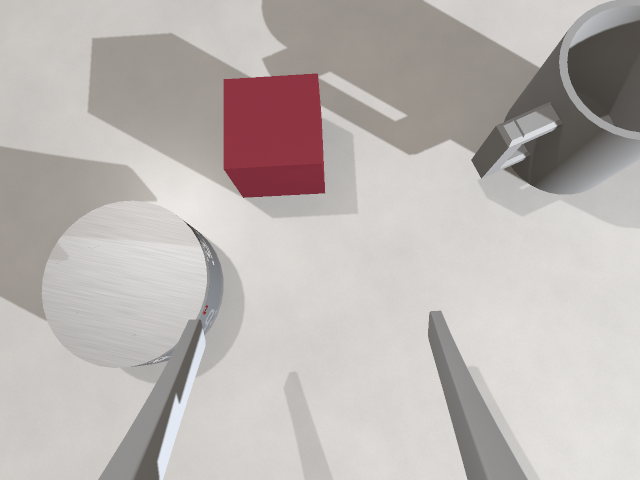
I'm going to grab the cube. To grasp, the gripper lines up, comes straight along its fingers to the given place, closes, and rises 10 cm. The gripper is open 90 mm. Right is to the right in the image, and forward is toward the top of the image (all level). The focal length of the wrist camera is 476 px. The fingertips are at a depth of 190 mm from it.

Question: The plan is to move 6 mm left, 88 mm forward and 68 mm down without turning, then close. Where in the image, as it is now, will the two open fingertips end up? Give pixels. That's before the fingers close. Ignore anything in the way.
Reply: (234, 178) and (390, 171)

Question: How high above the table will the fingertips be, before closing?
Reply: 10 mm

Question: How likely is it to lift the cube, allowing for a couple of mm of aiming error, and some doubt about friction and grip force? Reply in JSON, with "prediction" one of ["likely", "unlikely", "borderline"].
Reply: {"prediction": "likely"}
